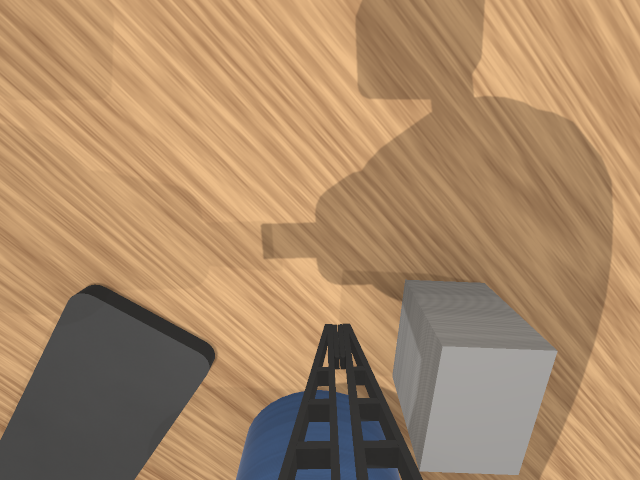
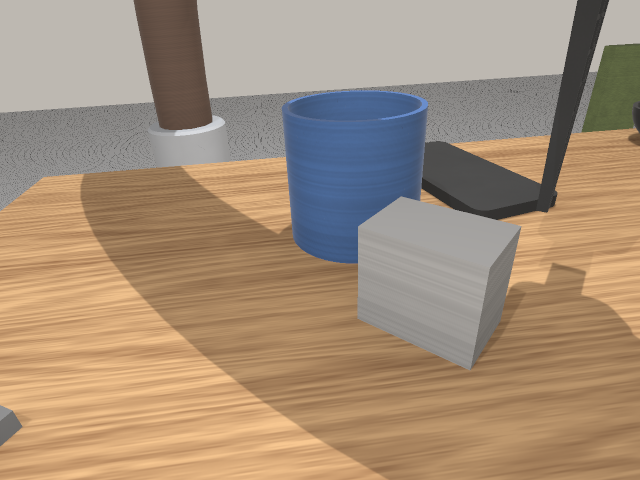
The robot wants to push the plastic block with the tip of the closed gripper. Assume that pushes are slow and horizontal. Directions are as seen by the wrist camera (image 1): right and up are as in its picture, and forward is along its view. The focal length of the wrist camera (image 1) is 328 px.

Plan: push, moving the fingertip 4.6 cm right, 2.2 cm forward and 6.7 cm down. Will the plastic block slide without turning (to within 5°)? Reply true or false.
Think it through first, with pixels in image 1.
The push goes from (337, 329) to (446, 479).
In image 1, it goes mostly down.
The center of mass is at (455, 366). Projected to the push's height, it's at (476, 404).
The push's line passes left of the center of mass.
Pushing down, left of the center of mass, turns it counterclockwise.
Answer: false

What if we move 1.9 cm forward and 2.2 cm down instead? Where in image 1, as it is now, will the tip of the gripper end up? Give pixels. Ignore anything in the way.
(335, 371)

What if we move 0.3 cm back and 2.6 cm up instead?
(337, 255)
